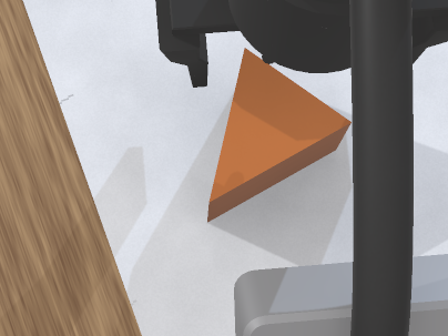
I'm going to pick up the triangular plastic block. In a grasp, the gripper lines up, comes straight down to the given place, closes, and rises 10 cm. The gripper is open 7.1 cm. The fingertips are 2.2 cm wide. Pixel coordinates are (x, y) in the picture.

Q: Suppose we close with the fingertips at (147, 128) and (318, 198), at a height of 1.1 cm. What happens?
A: It's held firmly, and lifts cleanly.
